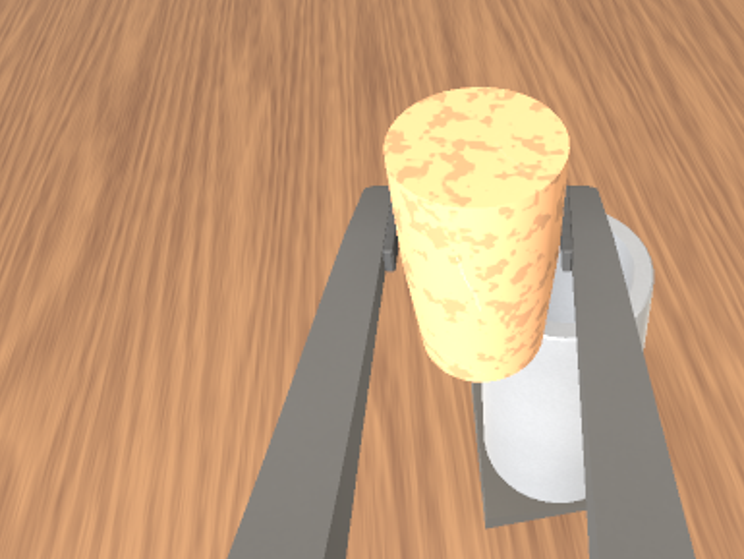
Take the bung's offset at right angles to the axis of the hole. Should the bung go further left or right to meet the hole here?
right
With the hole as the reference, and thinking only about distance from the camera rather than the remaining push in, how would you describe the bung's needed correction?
Further from the camera
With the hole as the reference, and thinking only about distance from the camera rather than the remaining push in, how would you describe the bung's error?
Closer to the camera than the target
